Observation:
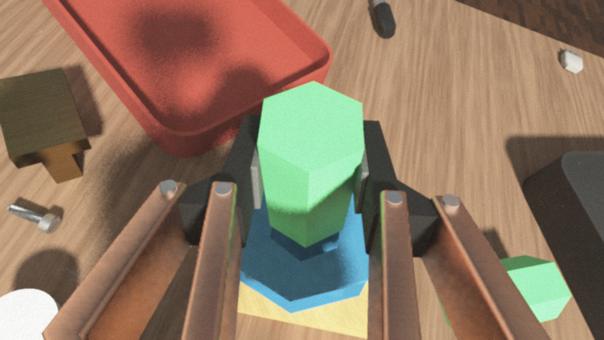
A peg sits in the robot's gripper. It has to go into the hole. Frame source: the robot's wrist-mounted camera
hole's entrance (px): (306, 224)
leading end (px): (307, 208)
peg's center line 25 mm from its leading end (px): (308, 179)
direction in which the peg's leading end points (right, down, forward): [-0.01, 0.54, 0.84]
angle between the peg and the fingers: 74.2°
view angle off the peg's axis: 26.6°
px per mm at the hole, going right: 2.1
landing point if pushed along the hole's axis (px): (306, 222)
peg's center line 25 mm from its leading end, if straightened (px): (308, 179)
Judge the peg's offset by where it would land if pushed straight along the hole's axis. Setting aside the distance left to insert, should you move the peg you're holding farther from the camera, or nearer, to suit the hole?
Nearer
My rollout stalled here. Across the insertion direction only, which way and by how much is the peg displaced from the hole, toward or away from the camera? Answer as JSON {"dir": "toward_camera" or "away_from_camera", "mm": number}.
{"dir": "away_from_camera", "mm": 1}
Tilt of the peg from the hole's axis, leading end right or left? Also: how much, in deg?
0.0°
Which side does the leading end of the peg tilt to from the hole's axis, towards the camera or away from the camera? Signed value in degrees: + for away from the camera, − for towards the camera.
0.0
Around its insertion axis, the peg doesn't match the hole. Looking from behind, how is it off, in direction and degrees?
Counter-clockwise by 5.6°
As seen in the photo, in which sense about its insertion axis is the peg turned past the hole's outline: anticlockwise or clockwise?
anticlockwise
